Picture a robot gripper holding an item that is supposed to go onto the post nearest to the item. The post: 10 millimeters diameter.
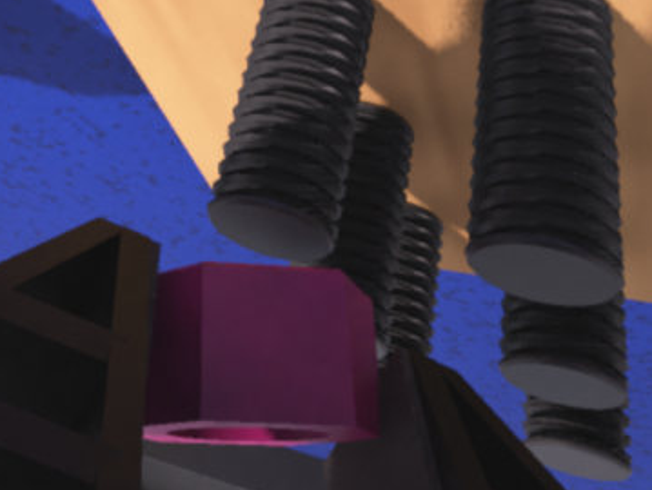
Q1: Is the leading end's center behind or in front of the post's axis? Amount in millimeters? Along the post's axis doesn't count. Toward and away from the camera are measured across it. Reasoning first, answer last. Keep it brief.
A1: Leading end at (246, 289), post at (268, 233)
Gap along the axis ≈ 4.3 mm
Pushed straight on, it lands at (260, 228)
Its miss has a component of 2.2 px toward the viewer
Scale that way ≈ 5.06 px/mm
Offset = 2.2 / 5.06 = 0.4 mm
So: 0.4 mm in front
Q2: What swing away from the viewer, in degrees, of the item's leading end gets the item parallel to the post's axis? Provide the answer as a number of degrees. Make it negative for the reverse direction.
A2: 6
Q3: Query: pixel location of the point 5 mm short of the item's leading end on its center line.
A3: (247, 371)
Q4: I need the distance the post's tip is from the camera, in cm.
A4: 7.4 cm
